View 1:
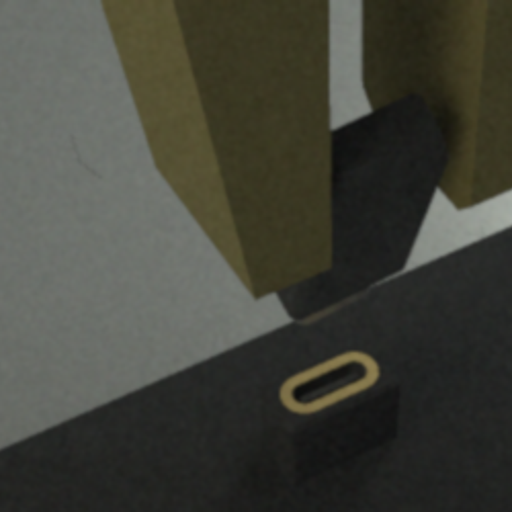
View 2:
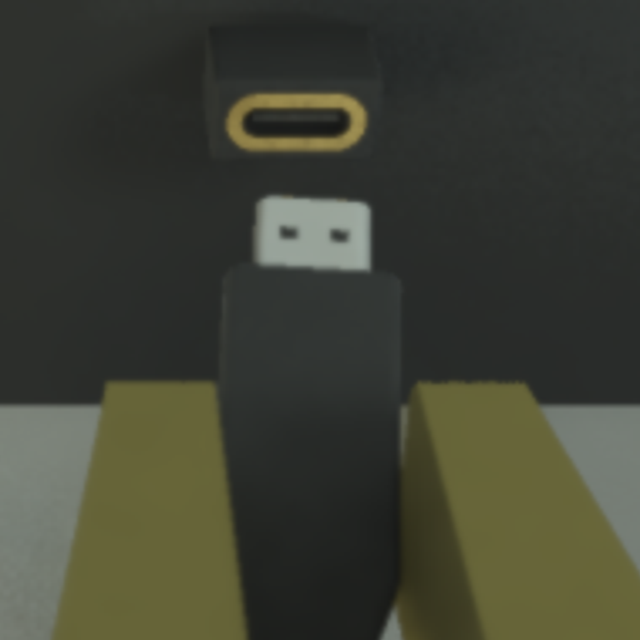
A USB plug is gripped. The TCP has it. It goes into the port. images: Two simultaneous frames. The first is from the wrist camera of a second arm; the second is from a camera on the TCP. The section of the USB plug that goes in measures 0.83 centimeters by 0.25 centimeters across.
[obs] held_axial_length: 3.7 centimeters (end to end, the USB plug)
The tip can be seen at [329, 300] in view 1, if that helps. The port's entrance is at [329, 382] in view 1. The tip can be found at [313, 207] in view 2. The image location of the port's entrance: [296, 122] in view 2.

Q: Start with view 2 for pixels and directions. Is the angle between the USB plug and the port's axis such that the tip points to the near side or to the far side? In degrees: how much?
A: 20° to the near side
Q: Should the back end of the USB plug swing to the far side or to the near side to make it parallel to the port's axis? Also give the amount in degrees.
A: 20° to the near side
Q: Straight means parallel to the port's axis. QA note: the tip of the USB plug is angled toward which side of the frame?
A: Right
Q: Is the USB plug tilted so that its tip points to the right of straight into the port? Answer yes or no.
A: yes
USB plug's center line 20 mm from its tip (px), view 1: [354, 218]
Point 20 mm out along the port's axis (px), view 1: [329, 246]
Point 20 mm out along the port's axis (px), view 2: [324, 263]
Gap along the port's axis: 0.013 m
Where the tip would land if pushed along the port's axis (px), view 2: [296, 122]
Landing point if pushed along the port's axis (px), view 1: [329, 382]
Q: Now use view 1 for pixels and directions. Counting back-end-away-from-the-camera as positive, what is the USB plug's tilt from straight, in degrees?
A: -21 degrees
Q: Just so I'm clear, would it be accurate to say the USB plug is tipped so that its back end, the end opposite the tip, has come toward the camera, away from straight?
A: Yes
